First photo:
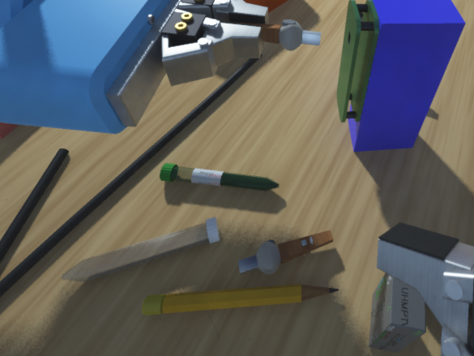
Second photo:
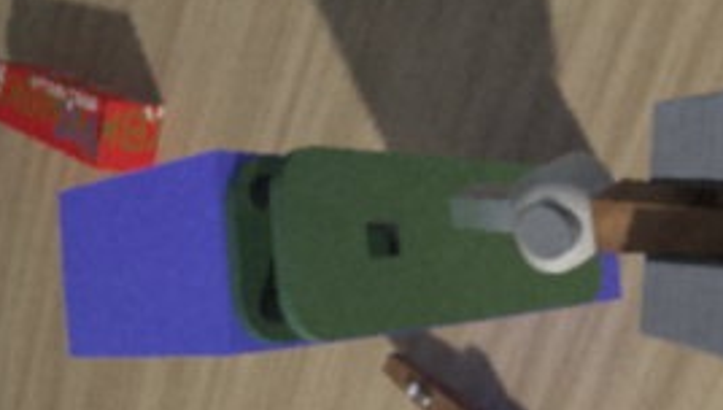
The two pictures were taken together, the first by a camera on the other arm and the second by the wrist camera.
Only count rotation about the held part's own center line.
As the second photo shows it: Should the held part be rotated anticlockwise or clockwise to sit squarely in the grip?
Clockwise
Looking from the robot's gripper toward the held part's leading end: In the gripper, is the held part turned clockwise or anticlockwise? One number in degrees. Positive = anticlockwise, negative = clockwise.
20
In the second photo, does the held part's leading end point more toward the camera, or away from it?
Away
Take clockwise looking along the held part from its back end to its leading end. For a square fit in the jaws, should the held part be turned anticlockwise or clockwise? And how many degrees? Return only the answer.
Clockwise, 20°
